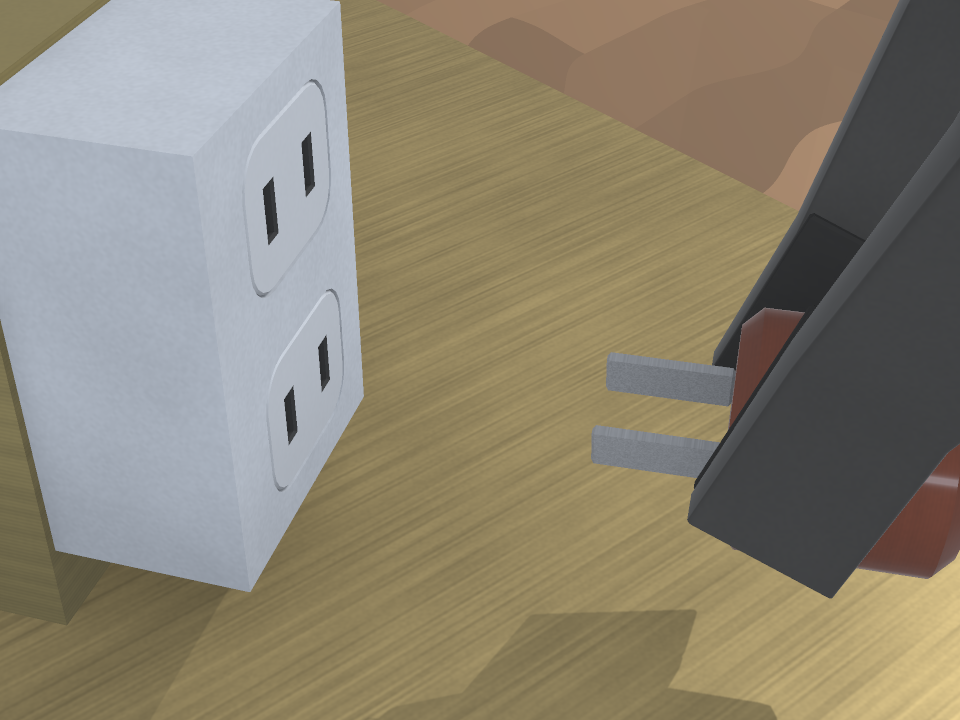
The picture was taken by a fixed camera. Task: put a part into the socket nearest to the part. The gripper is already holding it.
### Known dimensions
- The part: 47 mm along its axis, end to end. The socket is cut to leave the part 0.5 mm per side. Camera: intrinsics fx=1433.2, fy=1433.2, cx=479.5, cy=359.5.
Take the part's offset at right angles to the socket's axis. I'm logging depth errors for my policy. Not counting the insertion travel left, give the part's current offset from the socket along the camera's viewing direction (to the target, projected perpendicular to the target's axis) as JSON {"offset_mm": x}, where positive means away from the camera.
{"offset_mm": -2.5}
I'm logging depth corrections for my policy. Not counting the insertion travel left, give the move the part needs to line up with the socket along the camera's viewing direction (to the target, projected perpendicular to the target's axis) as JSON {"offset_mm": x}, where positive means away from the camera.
{"offset_mm": 2.5}
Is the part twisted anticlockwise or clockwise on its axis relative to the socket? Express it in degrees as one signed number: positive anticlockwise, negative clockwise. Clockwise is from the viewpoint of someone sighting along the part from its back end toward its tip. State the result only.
+13
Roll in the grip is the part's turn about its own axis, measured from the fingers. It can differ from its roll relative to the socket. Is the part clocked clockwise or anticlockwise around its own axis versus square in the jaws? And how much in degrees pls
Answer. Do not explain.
25° anticlockwise
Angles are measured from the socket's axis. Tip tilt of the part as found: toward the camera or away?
As found, the tip is tilted 3° toward the camera.
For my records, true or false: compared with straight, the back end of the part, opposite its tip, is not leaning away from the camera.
False
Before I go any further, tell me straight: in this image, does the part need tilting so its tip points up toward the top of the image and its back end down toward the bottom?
Yes
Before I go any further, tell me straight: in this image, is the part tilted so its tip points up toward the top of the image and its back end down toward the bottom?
No
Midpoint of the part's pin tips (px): (599, 406)
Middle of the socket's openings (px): (307, 389)
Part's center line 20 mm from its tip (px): (750, 427)
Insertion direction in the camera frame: [-0.96, -0.16, 0.22]
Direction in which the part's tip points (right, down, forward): [-0.98, -0.13, 0.17]
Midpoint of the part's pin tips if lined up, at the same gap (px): (596, 440)
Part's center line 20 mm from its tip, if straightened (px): (749, 432)
